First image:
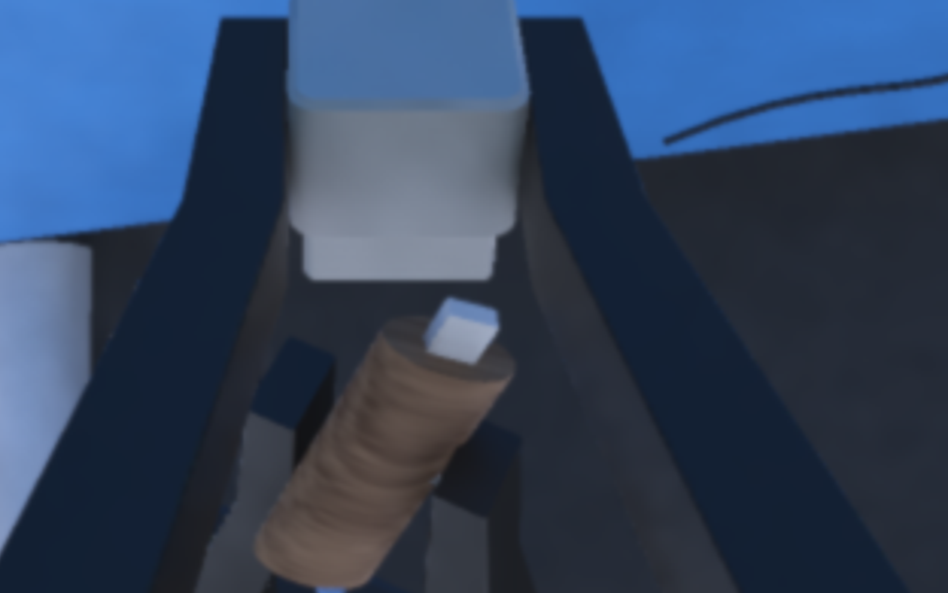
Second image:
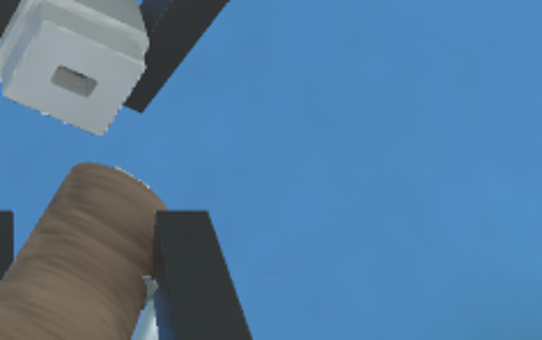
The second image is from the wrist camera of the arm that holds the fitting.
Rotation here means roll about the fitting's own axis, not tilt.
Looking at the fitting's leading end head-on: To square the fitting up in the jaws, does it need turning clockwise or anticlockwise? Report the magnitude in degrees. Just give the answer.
27.8 degrees clockwise
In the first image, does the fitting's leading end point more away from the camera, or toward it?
Toward
